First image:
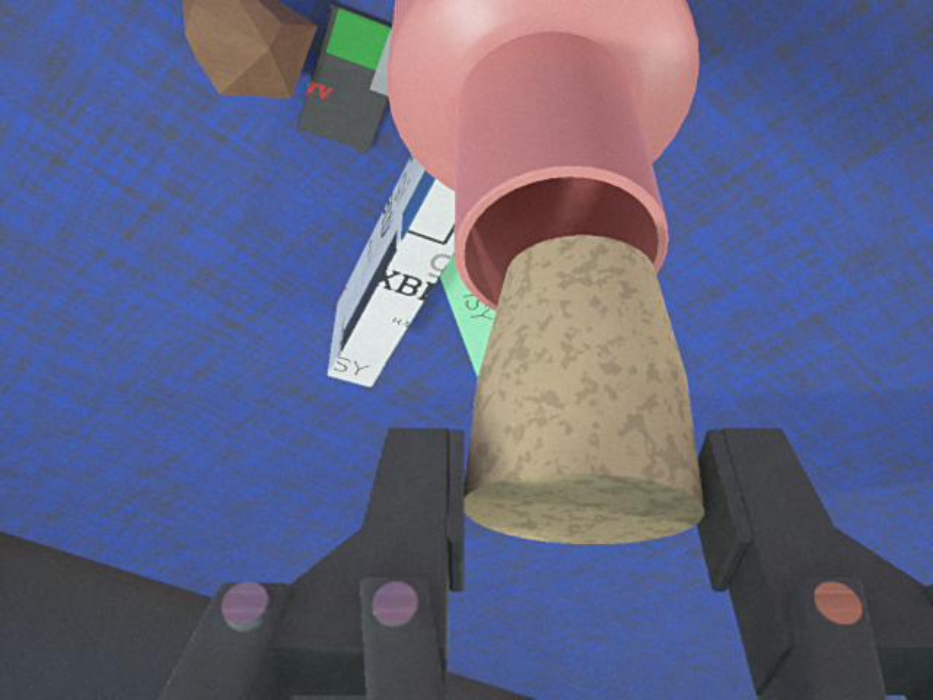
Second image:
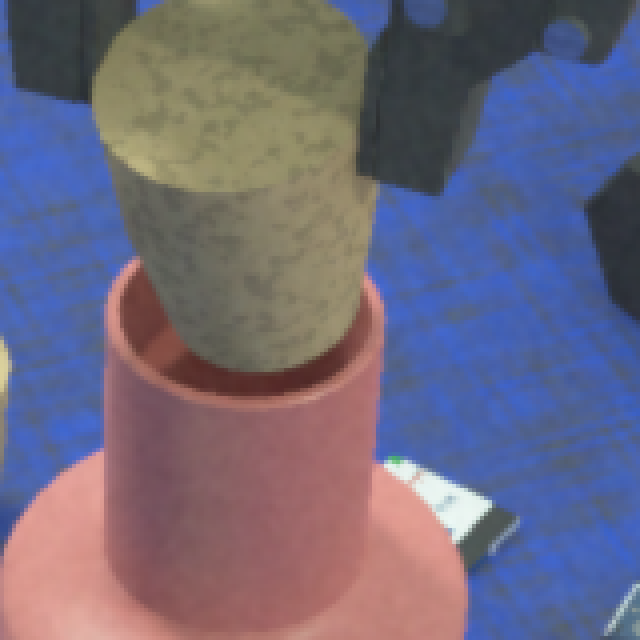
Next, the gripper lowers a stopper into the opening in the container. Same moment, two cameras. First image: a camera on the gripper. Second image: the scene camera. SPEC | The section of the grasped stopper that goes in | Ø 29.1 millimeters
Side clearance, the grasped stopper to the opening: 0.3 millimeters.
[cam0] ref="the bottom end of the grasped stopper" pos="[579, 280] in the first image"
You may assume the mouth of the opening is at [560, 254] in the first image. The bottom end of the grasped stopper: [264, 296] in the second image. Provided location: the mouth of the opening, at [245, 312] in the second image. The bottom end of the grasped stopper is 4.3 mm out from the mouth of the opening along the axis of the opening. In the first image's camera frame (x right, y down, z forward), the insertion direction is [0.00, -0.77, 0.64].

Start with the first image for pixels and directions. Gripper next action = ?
Tilt the stopper's back end 6° right and 11° towards the camera, pivoting on its leading end. Shift the stopper 2.4 mm left and 1.7 mm towards the camera. Then guide it straight in.
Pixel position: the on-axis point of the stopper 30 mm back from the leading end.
[580, 468]
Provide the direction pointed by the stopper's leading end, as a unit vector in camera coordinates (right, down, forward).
[0.07, -0.88, 0.47]
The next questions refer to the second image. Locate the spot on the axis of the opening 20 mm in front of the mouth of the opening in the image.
[251, 179]
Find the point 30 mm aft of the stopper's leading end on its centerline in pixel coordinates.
[237, 122]
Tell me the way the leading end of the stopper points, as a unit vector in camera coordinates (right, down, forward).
[0.14, 0.56, 0.82]
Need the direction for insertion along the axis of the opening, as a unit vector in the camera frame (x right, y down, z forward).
[0.00, 0.69, 0.72]
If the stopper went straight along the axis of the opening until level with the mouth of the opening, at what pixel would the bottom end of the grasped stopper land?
[263, 324]
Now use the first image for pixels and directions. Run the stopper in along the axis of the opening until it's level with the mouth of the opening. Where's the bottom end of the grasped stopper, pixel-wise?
[577, 260]
